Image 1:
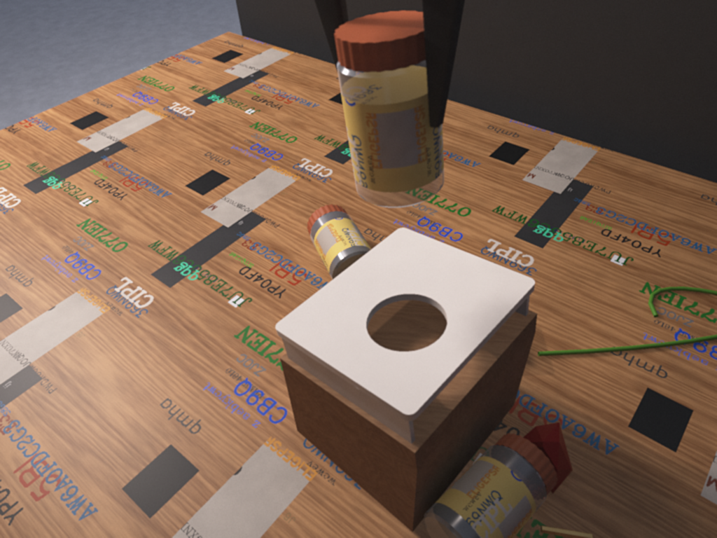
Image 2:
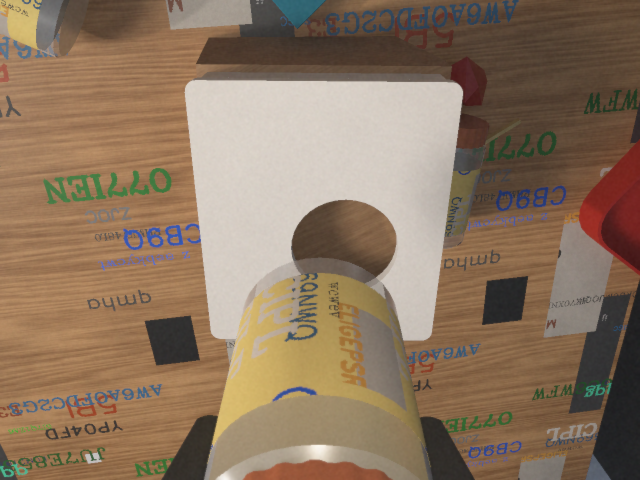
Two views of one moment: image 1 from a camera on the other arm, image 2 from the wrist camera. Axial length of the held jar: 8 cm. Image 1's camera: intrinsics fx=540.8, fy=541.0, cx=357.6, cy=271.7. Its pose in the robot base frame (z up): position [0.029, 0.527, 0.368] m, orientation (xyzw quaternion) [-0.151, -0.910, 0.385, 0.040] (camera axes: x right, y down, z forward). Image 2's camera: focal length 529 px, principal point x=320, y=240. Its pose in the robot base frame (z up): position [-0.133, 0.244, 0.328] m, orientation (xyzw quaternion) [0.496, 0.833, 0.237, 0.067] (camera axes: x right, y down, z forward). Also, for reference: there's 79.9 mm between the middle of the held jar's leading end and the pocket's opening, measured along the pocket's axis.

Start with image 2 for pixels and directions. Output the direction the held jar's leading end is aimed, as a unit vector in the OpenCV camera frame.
[0.00, -0.46, 0.89]

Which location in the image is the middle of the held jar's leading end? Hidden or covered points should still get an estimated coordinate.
x=319, y=321

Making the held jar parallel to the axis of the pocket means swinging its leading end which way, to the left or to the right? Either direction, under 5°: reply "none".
none

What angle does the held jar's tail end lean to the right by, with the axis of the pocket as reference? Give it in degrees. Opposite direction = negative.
0

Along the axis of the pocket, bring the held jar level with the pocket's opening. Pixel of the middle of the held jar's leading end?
x=320, y=211

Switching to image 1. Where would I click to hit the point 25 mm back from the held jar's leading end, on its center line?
x=395, y=142

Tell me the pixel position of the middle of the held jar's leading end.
x=400, y=185

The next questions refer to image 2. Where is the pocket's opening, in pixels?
x=344, y=248

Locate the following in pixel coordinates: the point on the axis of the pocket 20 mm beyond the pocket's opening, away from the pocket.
x=346, y=271

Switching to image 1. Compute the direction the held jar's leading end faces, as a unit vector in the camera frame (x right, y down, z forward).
[0.14, 0.76, 0.63]

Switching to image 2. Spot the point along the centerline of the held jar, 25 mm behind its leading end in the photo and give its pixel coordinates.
x=319, y=379

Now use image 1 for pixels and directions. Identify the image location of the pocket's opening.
x=406, y=321

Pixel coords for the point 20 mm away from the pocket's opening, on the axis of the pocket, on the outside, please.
x=403, y=296

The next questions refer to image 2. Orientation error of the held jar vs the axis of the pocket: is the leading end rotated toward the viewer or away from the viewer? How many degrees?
0°

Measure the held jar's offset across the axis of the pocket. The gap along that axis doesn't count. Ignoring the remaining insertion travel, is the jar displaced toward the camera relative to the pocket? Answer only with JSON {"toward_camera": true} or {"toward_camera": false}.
{"toward_camera": true}

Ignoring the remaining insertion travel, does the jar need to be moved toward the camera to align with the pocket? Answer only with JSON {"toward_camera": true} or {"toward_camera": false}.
{"toward_camera": false}

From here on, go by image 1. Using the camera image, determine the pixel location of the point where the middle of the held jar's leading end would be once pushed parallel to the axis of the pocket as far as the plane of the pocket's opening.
x=411, y=296
